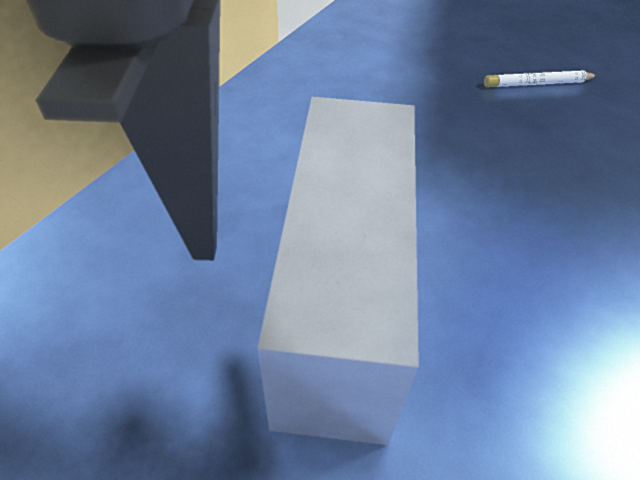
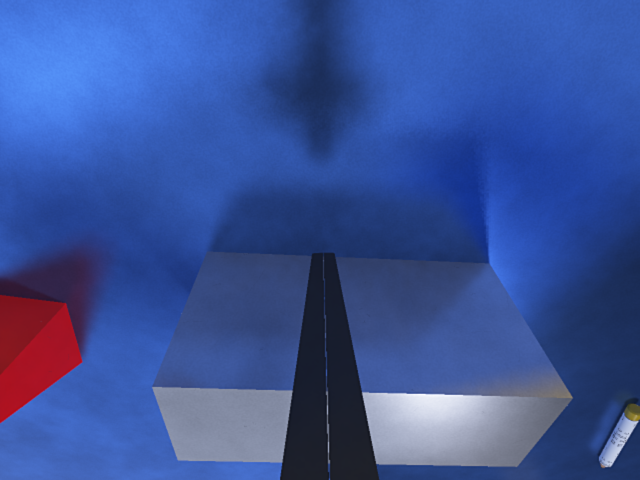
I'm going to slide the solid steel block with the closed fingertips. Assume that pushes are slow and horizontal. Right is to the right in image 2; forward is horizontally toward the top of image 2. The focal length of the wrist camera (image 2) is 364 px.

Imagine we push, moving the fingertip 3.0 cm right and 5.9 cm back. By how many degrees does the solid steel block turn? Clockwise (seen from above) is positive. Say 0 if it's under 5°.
16
